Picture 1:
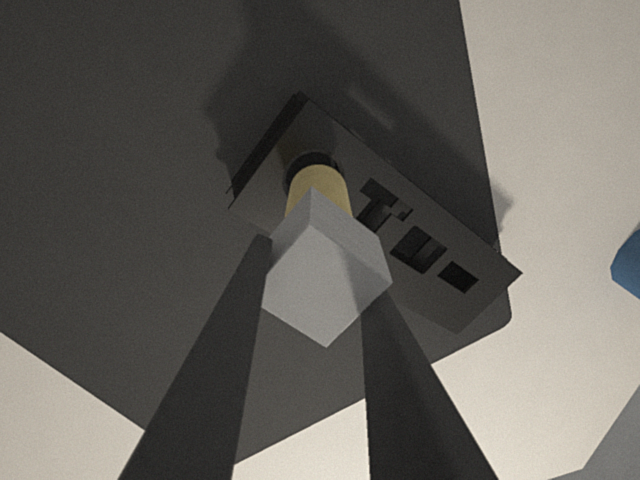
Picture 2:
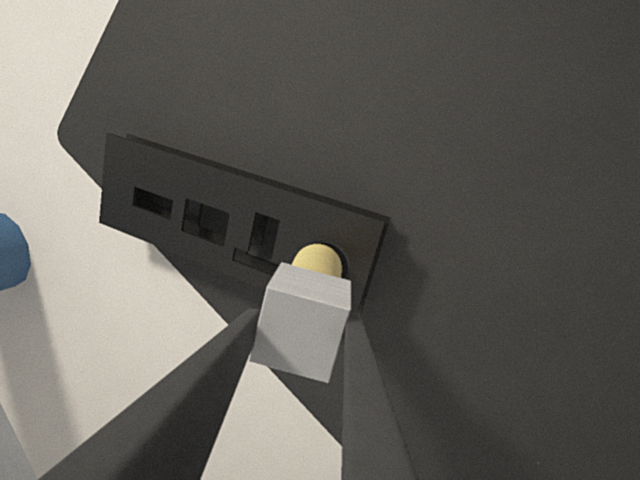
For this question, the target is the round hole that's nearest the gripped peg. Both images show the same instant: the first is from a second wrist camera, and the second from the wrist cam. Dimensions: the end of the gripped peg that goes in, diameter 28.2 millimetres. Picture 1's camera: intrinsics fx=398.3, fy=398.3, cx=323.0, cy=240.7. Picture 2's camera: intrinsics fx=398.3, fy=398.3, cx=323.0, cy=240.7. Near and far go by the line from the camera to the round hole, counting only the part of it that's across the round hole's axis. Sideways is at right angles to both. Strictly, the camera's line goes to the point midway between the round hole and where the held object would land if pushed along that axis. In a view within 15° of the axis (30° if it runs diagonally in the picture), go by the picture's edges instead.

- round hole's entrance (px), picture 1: (313, 179)
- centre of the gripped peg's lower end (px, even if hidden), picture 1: (318, 191)
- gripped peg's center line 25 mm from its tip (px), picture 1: (318, 209)
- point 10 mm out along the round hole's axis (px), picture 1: (318, 188)
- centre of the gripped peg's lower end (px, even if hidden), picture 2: (317, 266)
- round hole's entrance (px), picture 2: (324, 266)
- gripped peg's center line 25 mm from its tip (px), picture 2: (313, 280)
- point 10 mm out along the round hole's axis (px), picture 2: (318, 271)
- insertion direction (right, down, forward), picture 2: [0.34, -0.20, 0.92]
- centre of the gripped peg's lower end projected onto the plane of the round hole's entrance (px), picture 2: (322, 263)
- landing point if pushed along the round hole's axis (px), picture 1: (314, 184)

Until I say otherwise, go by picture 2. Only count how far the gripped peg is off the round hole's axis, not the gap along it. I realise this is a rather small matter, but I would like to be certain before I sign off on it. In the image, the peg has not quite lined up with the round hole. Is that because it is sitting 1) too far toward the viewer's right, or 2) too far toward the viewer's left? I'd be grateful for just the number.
2

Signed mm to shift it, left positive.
-1.1 mm

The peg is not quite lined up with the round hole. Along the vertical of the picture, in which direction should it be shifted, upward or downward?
Downward

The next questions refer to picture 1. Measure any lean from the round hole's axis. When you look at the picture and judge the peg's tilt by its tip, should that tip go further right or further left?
The tip should go further left.
